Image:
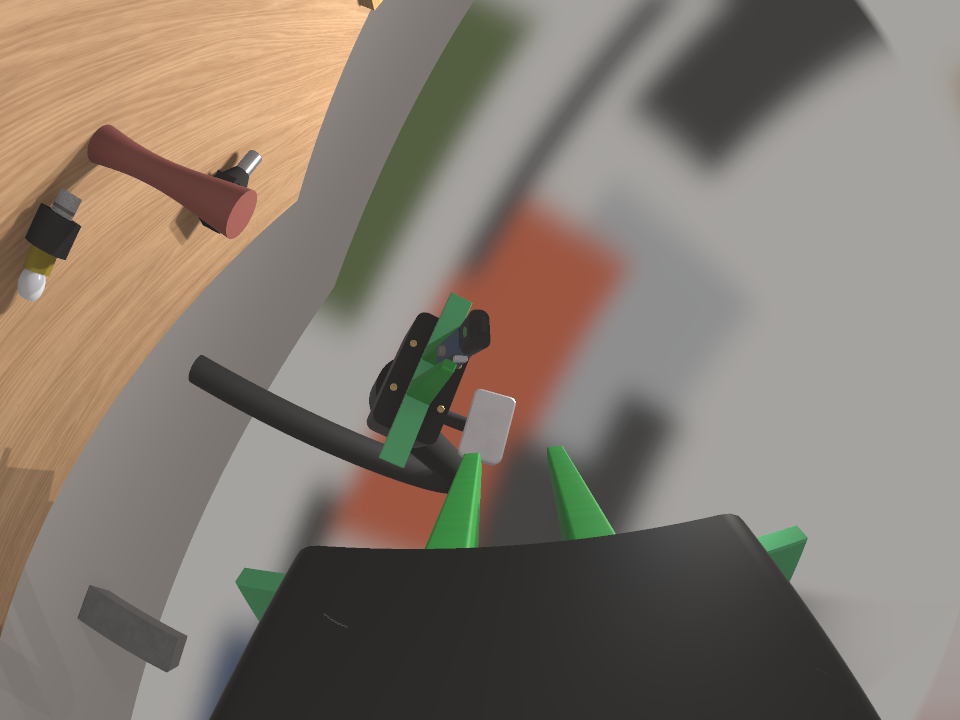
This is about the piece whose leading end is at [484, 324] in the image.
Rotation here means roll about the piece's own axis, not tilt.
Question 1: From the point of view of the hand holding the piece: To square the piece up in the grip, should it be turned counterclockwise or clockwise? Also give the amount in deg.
counterclockwise, 23.7 degrees
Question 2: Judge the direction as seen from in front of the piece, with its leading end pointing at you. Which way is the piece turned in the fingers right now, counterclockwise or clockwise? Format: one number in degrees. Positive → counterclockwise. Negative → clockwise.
23.7
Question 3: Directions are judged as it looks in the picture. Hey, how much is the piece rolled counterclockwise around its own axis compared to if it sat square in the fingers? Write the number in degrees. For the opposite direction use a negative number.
23.7
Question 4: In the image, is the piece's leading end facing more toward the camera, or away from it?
toward
